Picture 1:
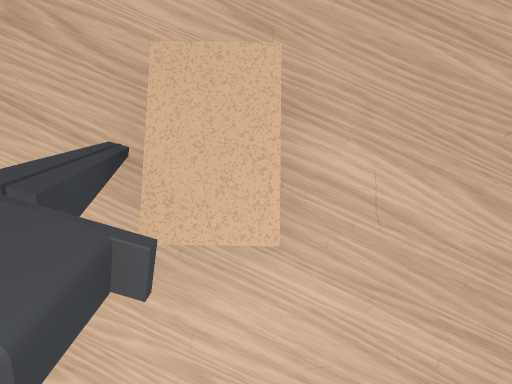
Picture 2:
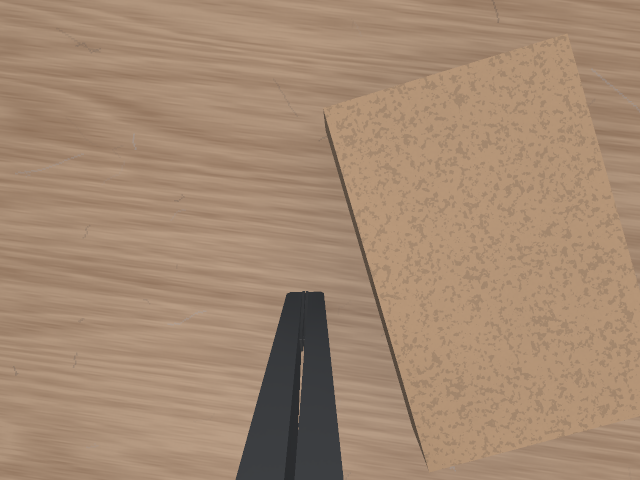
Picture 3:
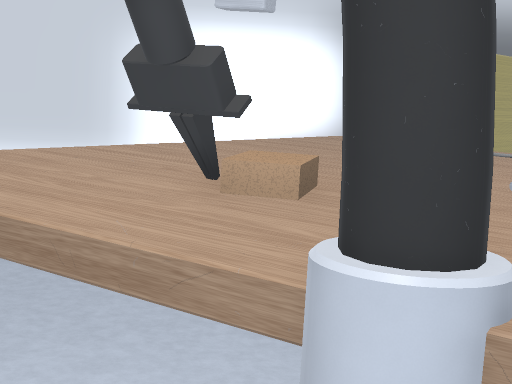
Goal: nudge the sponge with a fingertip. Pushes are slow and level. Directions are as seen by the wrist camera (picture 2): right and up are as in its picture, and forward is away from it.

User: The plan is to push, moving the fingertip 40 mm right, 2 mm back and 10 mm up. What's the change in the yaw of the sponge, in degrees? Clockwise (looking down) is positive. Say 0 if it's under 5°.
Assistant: 0

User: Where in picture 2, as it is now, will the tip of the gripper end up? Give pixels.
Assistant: (437, 265)

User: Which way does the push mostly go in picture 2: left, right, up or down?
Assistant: right

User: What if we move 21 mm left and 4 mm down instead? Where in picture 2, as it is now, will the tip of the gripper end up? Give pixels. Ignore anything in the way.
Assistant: (237, 309)

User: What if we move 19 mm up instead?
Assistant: (305, 236)
